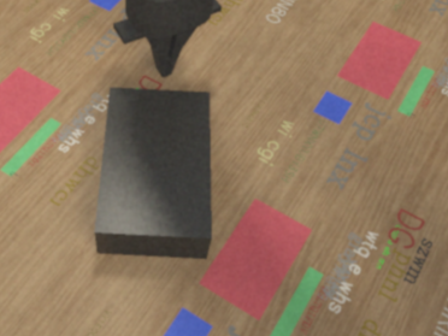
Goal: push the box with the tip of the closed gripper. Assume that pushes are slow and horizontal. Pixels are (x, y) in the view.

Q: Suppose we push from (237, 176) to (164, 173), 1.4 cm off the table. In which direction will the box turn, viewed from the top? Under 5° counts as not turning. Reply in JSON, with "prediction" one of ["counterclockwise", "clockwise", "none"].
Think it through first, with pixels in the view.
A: In the view, it goes mostly left.
The center of mass is at (155, 169).
The push's line passes through the center of mass.
Pushing left, through the center of mass, slides it with almost no turn.
Answer: {"prediction": "none"}
